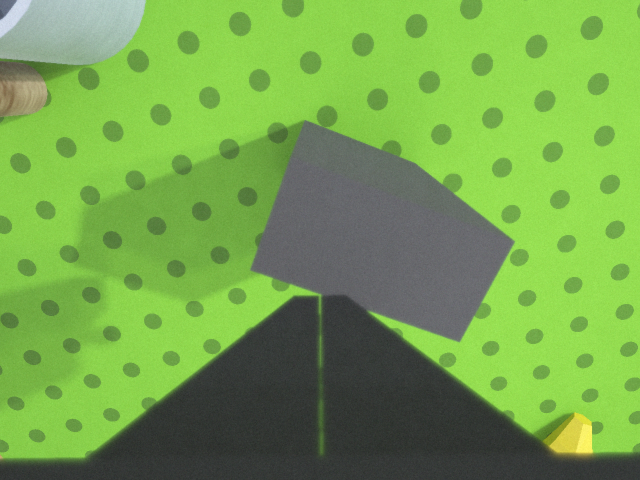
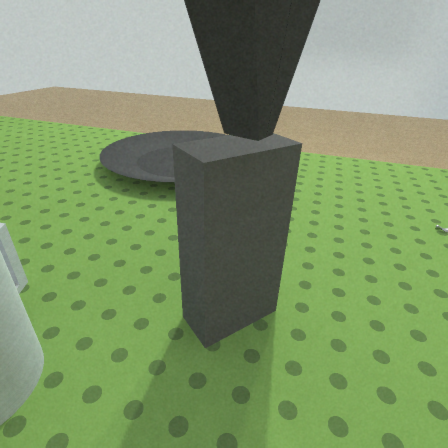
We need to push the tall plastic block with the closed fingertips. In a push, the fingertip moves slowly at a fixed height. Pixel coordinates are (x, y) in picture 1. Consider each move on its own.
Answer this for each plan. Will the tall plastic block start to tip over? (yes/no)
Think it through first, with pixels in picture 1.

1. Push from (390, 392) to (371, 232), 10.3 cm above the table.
Center of mass: (359, 198)
The push is 10.3 cm up, and the edge of the base is 1.9 cm past the center of mass.
Tipping takes table friction over about 0.2, and most tables have more.
Answer: yes

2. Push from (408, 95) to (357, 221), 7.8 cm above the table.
Center of mass: (359, 198)
The push is 7.8 cm up, and the edge of the base is 1.6 cm past the center of mass.
Tipping takes table friction over about 0.2, and most tables have more.
Answer: yes
